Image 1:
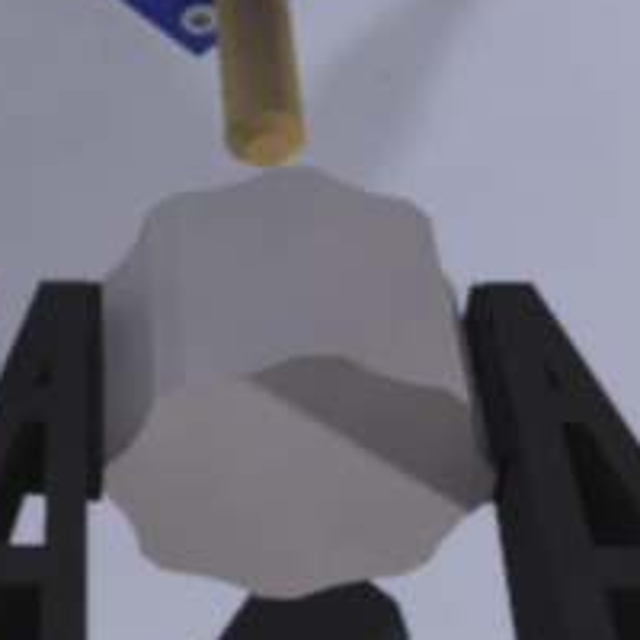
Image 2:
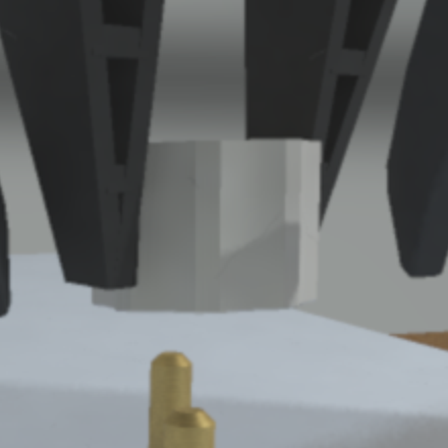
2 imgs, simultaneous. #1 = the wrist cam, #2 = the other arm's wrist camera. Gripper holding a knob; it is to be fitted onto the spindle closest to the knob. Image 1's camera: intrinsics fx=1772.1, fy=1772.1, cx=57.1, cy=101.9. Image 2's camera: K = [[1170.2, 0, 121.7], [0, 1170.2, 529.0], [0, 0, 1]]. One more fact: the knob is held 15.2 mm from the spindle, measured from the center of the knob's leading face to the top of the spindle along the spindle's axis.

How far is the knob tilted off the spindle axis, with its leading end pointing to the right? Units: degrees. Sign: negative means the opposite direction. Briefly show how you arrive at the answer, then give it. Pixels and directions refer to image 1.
Leading end at [276, 292]
20 mm back along its center line: [298, 481]
If it were straight, that would be at [296, 490]
The difference has a component of 2.9 px to the right
At about 12.95 px/mm, that's 2.9 / 12.95 = 0.2 mm
Its back end leans asin(0.2 / 20) = 1° that way, so its leading end points to the left
Final answer: -1
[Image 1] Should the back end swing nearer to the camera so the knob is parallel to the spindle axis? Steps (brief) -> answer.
If it were straight, the knob would be seen about 50° from end-on
It's seen about 47° from end-on
Its back end leans 50 - 47 = 3° nearer to the camera, so its leading end points further from the camera
Final answer: no
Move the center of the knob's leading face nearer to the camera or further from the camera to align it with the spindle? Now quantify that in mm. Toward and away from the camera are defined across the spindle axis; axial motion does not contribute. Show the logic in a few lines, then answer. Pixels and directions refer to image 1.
Image 1: leading end at [276, 292], spindle at [266, 151]
Image 2: leading end at [203, 302], spindle at [189, 409]
Let g be the gap along the axis, d the offset away from image 1's camera, and s the offset to the right in image 1
s ≈ -0.4 mm
In image 1 it looks 12.1 mm out along the axis: 0.72 g + 0.7 d = 12.1
In image 2 it looks 14.5 mm out along the axis: 0.97 g - 0.12 d + 0.19 s = 14.5
Solving: g = 15.2 mm, d = 1.6 mm
Final answer: nearer, 1.6 mm
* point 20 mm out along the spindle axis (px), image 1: [283, 322]
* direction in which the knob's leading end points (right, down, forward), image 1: [0.01, -0.65, 0.76]
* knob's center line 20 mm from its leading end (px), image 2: [203, 147]
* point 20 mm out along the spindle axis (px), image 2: [195, 265]
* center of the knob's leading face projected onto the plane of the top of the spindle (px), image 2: [198, 412]
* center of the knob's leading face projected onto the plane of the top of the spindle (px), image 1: [264, 165]
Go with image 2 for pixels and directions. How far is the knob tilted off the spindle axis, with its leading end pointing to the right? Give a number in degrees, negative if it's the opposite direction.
2
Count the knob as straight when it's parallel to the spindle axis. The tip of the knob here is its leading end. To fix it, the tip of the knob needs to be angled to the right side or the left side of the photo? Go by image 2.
It needs to be angled to the left side.
